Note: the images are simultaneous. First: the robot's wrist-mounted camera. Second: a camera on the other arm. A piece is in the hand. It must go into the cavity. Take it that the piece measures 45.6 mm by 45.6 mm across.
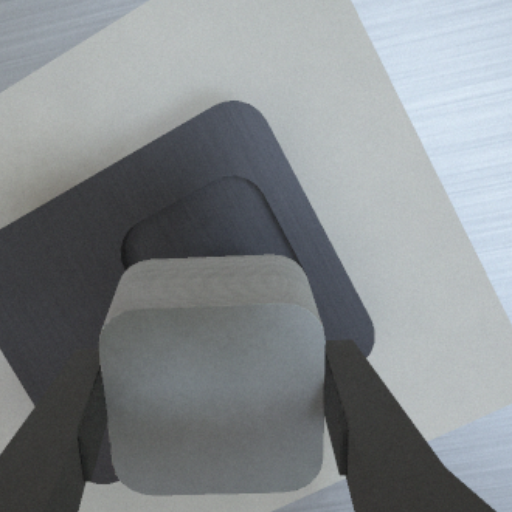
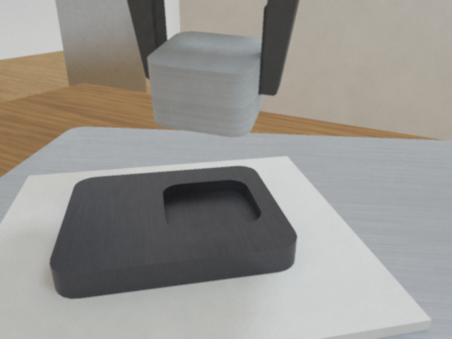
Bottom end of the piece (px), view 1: (215, 343)
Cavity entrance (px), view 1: (214, 271)
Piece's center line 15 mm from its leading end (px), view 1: (214, 373)
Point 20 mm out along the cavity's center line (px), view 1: (209, 282)
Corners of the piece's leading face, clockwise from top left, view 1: (114, 260), (308, 252), (307, 419), (131, 425)
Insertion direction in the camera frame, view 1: [0.10, -0.20, 0.97]
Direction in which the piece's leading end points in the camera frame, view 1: [0.03, -0.38, 0.92]
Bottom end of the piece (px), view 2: (211, 109)
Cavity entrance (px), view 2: (209, 201)
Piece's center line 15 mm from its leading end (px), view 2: (211, 79)
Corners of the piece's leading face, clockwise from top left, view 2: (183, 84), (266, 95), (247, 140), (147, 125)
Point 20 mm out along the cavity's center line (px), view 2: (209, 169)
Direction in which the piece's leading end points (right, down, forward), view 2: [-0.01, 0.81, 0.59]
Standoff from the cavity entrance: 56 mm
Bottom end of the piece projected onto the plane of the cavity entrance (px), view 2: (212, 210)
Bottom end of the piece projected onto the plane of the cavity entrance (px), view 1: (227, 297)

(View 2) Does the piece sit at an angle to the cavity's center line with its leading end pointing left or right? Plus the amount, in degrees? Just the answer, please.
0 deg

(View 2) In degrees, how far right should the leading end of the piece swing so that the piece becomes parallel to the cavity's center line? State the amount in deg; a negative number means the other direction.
0

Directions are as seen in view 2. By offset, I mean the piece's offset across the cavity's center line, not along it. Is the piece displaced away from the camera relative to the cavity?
No

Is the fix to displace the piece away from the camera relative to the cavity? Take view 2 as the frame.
Yes

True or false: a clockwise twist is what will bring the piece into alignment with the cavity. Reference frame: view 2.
False

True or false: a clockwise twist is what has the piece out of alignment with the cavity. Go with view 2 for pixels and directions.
True

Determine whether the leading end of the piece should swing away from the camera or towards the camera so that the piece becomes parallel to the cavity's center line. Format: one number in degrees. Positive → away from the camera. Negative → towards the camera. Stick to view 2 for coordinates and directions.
-12

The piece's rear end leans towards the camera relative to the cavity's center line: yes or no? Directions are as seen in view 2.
Yes

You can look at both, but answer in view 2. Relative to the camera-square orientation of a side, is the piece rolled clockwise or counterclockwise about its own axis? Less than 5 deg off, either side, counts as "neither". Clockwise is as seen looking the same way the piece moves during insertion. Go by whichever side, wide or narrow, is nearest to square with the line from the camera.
Clockwise

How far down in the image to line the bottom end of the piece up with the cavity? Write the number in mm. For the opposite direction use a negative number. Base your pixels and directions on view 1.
-8

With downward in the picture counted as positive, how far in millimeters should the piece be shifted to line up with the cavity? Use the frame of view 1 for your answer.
-8 mm
